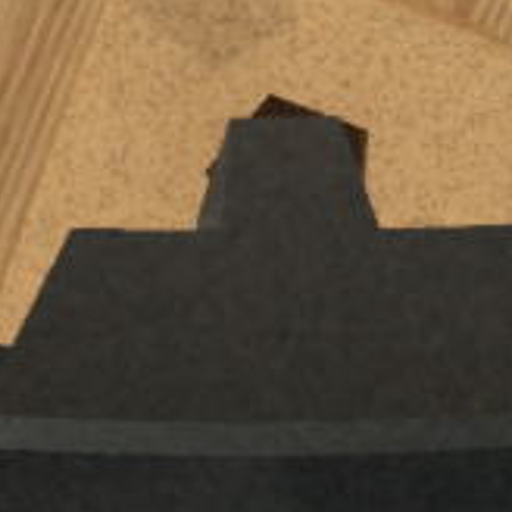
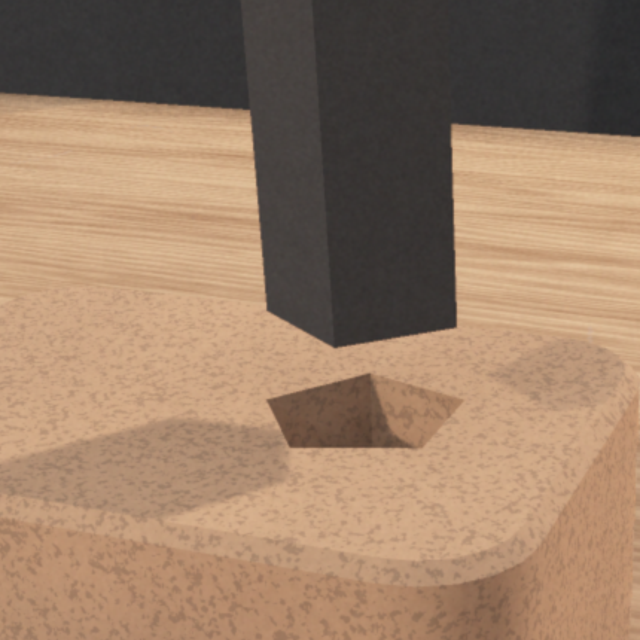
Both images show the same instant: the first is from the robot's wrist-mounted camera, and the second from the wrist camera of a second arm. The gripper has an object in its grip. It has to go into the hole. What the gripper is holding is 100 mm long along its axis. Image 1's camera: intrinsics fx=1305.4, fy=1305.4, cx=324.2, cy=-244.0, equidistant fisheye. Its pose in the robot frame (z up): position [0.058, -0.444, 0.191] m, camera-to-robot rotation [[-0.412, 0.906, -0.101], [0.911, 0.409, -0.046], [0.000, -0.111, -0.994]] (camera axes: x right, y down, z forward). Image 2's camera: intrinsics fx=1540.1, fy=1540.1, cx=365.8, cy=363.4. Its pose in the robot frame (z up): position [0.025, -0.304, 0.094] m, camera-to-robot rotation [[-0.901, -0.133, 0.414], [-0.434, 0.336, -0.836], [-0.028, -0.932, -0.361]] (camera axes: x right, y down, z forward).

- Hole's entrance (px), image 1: (293, 177)
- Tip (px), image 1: (284, 188)
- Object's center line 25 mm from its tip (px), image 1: (291, 249)
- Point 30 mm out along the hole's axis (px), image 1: (286, 239)
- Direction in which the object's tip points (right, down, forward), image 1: [-0.06, 0.09, 0.99]
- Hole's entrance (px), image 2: (362, 412)
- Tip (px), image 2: (370, 307)
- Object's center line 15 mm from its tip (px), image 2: (363, 162)
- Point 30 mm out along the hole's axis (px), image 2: (353, 121)
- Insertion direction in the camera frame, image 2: [0.03, 0.93, 0.36]
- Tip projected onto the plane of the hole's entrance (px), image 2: (373, 409)
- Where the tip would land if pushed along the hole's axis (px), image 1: (287, 168)
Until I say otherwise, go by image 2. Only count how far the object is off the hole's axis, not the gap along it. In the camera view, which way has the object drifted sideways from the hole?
To the right
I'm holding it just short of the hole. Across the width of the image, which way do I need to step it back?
To the left.
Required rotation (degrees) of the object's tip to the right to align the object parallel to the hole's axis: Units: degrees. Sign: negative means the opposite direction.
-1
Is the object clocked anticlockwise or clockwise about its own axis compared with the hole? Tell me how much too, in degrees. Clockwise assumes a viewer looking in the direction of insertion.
Anticlockwise, 21 degrees
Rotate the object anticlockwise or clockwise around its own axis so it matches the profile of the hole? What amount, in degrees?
Clockwise, 21 degrees
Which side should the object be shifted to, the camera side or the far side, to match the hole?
The camera side, 0.7 mm.
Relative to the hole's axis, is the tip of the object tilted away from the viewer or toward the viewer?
Away
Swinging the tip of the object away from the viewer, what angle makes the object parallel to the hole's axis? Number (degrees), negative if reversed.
-3
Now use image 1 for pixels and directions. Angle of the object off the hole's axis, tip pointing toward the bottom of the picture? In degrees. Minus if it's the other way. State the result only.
-1
